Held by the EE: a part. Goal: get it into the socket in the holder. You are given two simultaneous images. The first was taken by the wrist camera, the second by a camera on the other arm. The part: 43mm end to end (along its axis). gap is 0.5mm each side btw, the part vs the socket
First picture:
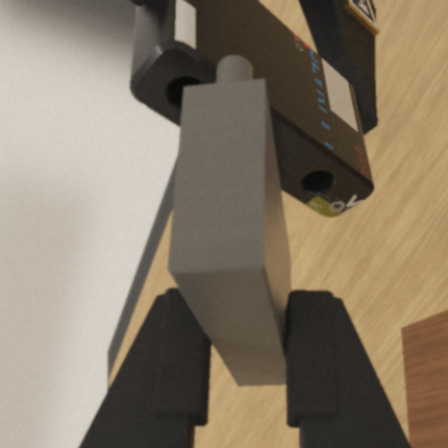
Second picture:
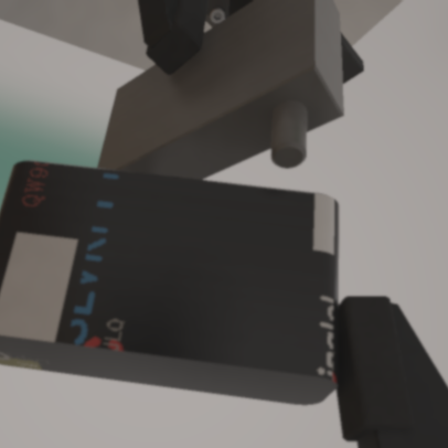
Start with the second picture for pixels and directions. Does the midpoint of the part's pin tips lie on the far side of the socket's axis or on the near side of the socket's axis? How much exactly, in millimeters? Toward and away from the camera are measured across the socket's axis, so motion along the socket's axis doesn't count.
0 mm
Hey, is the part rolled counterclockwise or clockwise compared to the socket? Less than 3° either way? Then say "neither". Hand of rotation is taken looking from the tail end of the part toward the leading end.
Clockwise
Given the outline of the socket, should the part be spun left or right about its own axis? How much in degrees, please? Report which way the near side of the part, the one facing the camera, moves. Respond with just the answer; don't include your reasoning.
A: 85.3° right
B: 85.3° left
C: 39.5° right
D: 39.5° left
C
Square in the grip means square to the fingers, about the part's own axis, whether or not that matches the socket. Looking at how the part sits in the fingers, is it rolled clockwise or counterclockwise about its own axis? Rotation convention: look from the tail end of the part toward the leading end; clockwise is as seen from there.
Counterclockwise
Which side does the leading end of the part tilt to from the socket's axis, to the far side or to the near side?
Near side
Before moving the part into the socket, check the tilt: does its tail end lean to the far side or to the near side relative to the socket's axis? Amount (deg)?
Far side, 5.6°
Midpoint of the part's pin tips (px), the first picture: (250, 143)
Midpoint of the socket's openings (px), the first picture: (259, 143)
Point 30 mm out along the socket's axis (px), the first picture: (269, 265)
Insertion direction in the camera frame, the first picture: [-0.06, -0.88, 0.47]
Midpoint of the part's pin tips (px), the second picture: (200, 196)
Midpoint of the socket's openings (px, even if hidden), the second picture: (185, 201)
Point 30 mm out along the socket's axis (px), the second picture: (202, 84)
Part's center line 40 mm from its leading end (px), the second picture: (216, 62)
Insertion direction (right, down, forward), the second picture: [-0.14, 0.91, -0.39]
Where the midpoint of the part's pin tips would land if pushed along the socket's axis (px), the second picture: (199, 202)
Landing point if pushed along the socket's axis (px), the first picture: (250, 137)
